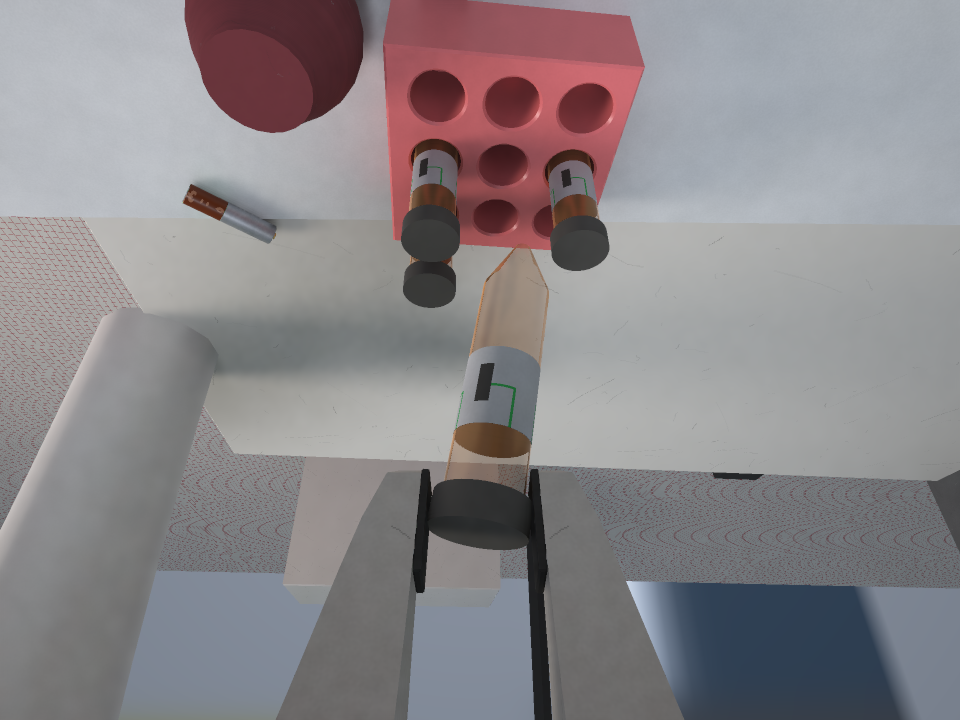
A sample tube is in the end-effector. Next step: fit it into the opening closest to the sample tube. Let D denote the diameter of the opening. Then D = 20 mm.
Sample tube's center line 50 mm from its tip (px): (497, 405)
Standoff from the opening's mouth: 78.1 mm
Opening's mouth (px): (512, 104)
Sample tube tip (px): (522, 249)
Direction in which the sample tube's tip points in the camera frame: [0.16, -0.83, 0.54]
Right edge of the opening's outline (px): (540, 102)
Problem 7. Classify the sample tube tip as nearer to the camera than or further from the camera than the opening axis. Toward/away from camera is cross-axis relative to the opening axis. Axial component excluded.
Nearer
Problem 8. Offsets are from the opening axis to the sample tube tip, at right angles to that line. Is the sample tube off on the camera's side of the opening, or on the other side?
the camera's side
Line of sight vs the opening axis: 32.1°
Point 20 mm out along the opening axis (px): (514, 138)
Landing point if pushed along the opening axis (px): (513, 89)
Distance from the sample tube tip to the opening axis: 5.8 mm
